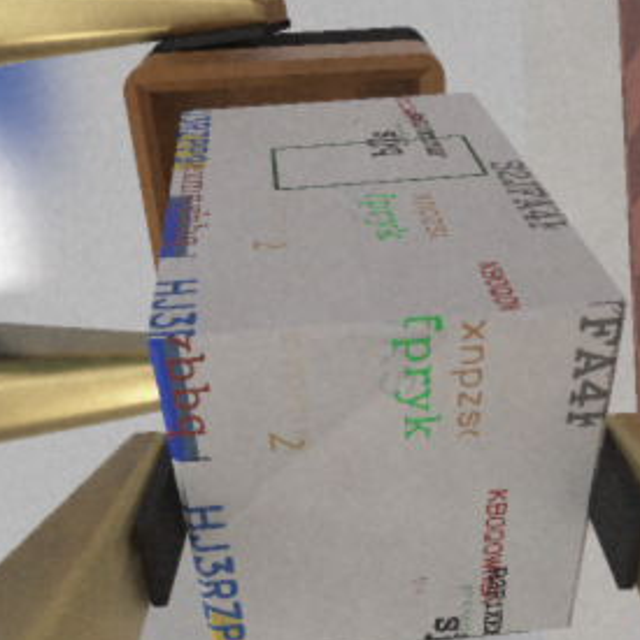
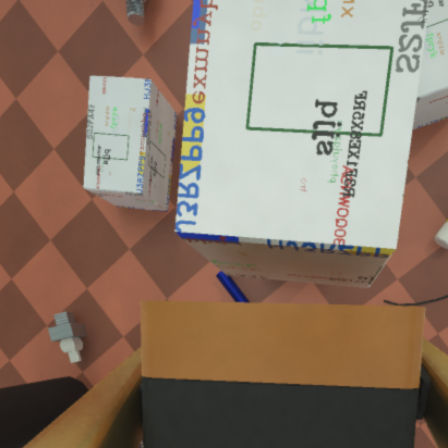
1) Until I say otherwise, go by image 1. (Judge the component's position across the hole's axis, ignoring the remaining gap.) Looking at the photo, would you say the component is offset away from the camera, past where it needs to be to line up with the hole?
No

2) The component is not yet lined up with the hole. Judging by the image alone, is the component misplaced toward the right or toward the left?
Toward the right

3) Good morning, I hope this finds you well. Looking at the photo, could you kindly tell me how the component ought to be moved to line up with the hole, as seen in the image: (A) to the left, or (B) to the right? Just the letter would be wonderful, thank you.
A

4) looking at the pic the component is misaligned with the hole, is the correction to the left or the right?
to the left

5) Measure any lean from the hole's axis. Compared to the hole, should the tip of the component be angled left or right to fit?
Right.

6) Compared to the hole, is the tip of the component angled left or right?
Left.

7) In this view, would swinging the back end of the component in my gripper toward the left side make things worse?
No

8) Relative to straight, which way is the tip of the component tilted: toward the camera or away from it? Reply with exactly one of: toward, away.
toward
